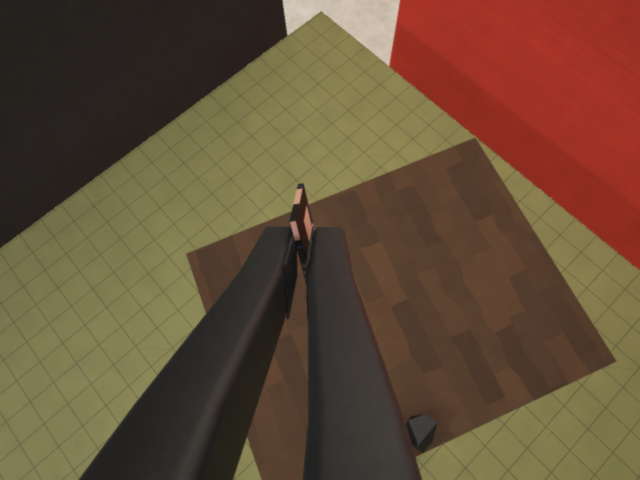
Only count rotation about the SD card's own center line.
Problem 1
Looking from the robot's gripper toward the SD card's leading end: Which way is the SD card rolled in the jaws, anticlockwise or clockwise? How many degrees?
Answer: anticlockwise, 11°

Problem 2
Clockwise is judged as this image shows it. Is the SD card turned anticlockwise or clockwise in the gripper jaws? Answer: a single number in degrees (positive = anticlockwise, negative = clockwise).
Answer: 11

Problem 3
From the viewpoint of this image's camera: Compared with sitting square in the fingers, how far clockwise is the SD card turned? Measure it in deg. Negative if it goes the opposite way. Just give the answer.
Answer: -11

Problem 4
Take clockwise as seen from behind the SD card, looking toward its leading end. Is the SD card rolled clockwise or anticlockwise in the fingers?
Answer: anticlockwise
